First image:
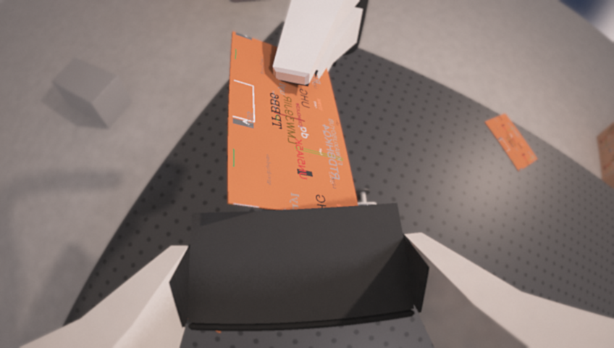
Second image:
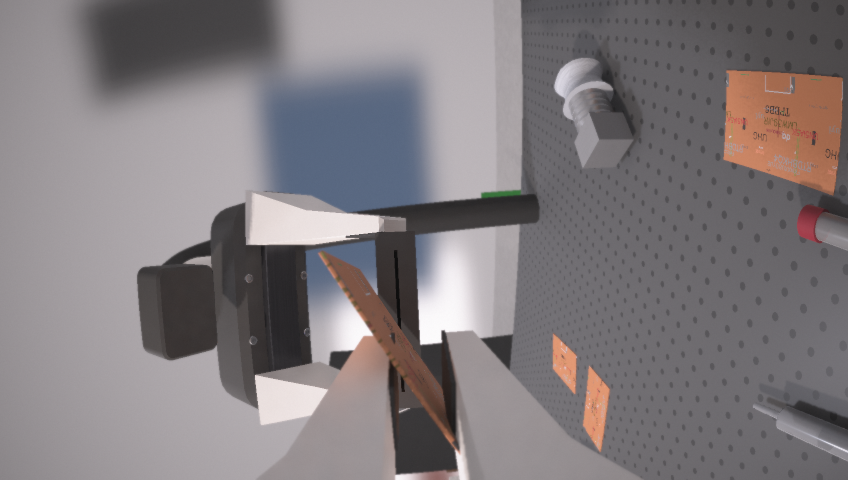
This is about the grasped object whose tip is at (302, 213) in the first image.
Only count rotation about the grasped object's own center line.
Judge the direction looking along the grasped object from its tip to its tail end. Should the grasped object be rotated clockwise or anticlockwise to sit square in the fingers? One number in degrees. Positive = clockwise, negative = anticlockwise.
-31

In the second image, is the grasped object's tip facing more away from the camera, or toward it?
Away

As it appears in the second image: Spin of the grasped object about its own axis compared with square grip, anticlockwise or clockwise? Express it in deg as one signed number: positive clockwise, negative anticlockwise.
-31

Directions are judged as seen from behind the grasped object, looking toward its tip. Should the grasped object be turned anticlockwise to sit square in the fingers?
No
